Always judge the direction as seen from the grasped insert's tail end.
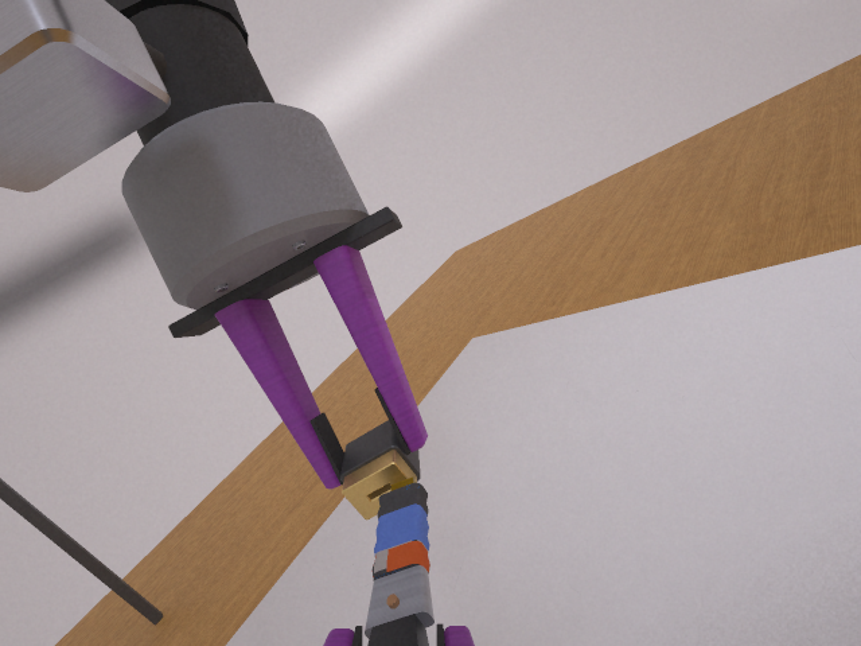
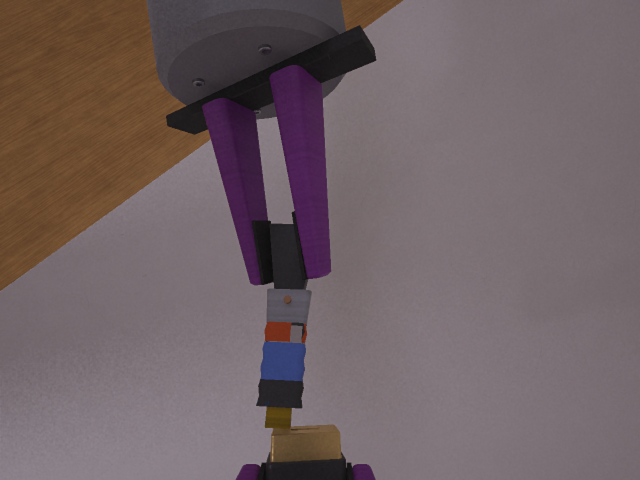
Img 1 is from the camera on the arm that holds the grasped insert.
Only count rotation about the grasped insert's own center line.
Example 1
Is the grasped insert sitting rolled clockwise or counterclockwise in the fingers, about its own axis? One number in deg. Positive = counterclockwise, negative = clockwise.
+25
